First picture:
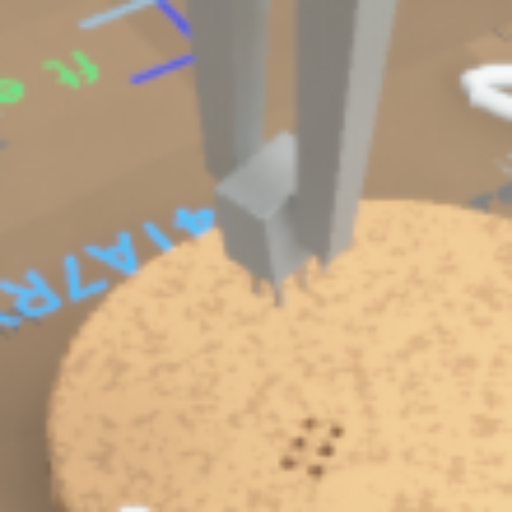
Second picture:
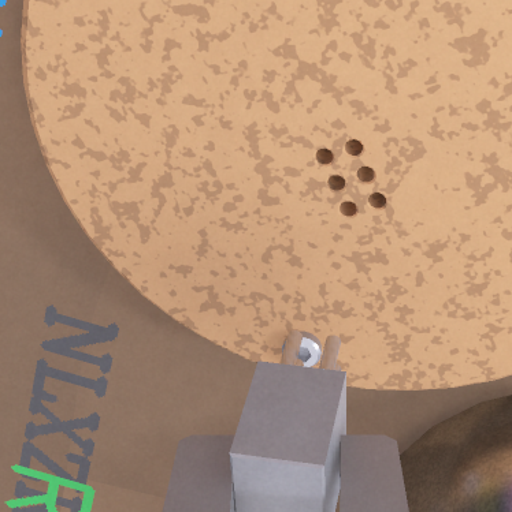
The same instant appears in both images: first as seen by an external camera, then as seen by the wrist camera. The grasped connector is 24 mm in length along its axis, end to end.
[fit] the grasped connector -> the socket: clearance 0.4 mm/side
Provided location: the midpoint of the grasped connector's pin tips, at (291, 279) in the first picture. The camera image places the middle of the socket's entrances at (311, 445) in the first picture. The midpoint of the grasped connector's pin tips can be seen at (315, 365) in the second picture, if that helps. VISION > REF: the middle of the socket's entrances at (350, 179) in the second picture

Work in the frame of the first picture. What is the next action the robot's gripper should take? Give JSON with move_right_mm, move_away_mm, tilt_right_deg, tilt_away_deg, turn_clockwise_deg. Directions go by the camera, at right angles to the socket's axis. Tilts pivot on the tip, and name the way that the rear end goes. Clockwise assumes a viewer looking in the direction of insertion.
{"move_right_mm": 3.4, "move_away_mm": 4.0, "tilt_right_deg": 7, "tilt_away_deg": 4, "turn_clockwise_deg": -23}
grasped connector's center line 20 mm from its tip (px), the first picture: (276, 190)
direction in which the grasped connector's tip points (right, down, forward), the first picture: [0.09, 0.60, 0.79]
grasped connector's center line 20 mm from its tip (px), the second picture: (284, 482)
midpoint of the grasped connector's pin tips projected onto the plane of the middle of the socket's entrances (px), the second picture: (351, 207)
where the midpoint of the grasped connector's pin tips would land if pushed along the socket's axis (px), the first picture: (291, 462)
